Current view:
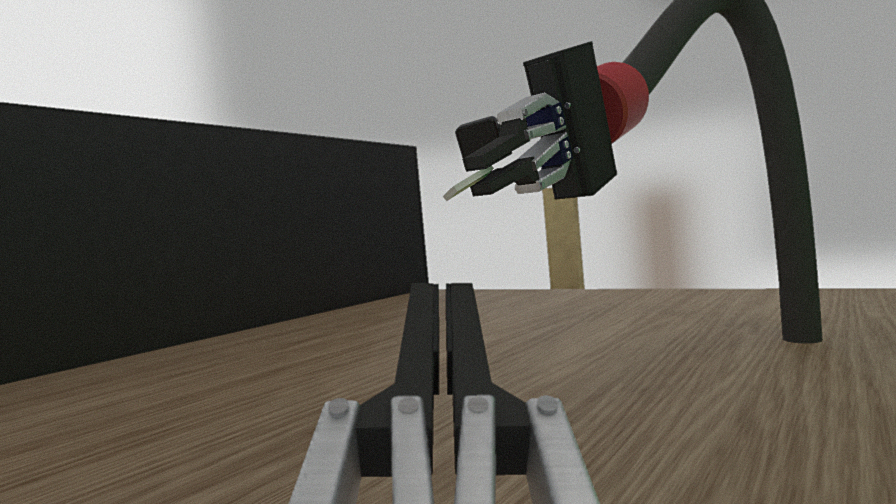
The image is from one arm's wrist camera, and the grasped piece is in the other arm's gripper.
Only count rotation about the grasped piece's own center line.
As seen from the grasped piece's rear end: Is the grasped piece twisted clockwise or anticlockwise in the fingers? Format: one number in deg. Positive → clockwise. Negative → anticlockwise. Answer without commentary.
+28

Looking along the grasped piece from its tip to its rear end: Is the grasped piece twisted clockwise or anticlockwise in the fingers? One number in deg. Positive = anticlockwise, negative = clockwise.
+28

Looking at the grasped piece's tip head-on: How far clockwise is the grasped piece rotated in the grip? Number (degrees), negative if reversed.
-28

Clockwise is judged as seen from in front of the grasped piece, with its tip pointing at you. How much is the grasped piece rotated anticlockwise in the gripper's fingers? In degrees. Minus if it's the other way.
+28
